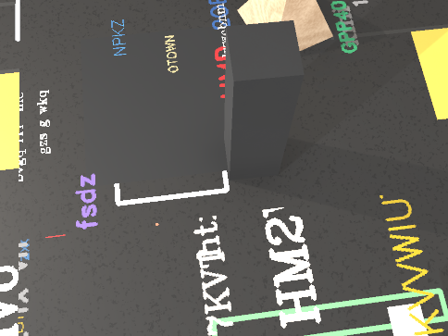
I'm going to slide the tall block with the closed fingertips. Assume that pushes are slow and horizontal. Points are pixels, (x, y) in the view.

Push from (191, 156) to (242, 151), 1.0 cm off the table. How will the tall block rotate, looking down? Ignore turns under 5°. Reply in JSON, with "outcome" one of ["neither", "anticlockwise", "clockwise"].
{"outcome": "neither"}
